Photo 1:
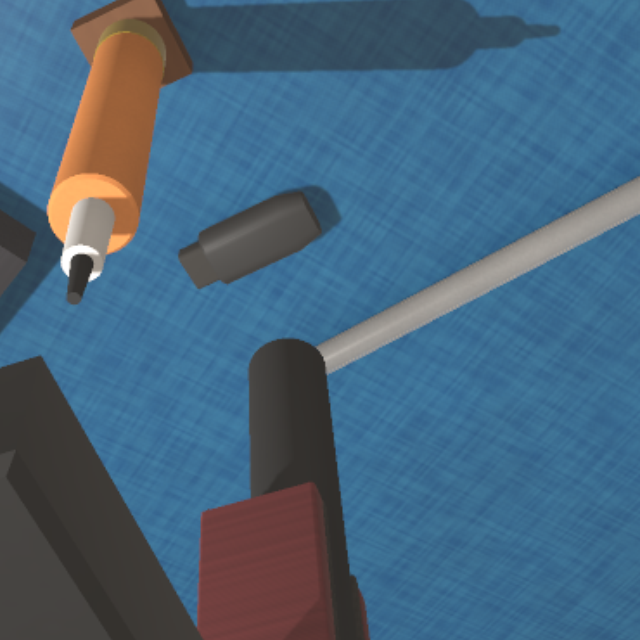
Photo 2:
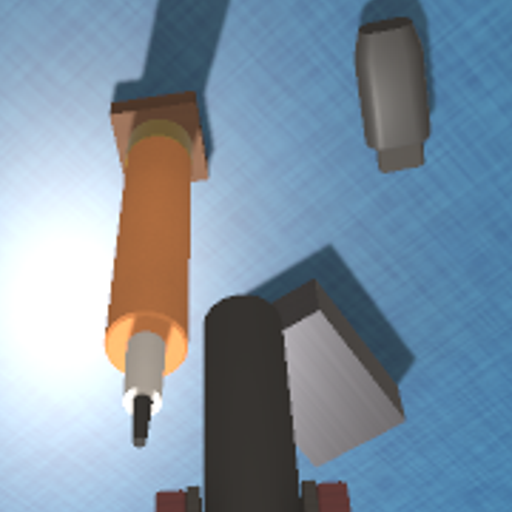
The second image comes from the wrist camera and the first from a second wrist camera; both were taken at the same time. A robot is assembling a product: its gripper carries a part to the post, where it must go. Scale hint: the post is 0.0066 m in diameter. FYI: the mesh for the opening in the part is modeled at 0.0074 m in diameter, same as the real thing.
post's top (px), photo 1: [73, 298]
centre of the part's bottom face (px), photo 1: [286, 369]
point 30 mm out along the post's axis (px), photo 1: [40, 438]
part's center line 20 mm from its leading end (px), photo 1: [293, 465]
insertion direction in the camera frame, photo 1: [-0.03, -0.58, 0.81]
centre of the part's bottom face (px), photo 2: [242, 326]
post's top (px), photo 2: [139, 442]
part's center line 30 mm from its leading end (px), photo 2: [251, 485]
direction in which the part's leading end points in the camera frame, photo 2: [-0.03, -0.58, 0.81]
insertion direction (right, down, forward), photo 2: [-0.03, -0.58, 0.81]
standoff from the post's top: 6.8 mm
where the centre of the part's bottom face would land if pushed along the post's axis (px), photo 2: [241, 297]
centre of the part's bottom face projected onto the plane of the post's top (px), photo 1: [285, 340]
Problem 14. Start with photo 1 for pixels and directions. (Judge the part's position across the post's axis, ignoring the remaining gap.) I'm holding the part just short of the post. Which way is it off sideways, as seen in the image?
Right.
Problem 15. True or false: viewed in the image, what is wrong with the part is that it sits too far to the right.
True
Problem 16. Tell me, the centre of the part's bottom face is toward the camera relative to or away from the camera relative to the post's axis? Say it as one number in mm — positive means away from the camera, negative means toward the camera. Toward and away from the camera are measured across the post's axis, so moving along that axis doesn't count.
4.0
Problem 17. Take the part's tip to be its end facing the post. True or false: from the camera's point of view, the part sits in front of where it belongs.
False
